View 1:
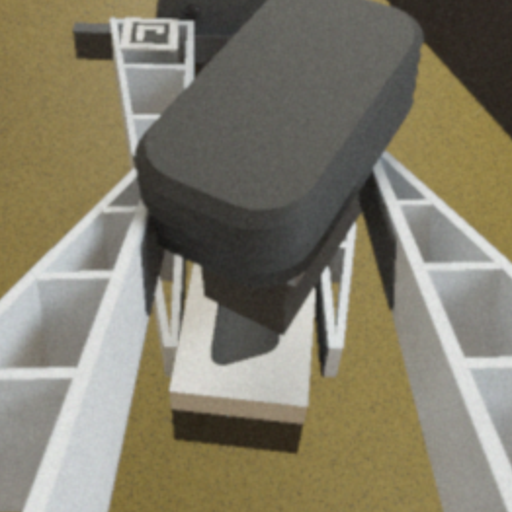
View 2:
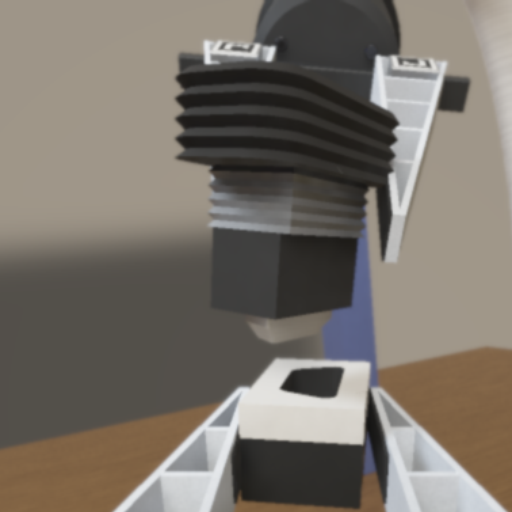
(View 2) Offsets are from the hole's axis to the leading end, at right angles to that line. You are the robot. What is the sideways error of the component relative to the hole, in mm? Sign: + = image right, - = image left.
-7.3 mm

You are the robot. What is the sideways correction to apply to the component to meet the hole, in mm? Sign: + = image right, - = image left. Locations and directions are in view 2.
+7.3 mm

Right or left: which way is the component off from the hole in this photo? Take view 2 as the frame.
It's off to the left.

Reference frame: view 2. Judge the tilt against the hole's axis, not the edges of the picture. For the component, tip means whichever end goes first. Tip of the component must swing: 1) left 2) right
2

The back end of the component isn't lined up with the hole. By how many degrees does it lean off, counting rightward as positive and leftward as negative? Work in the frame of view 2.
+4°

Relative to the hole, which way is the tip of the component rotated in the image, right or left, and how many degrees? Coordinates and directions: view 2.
Left, 4 degrees
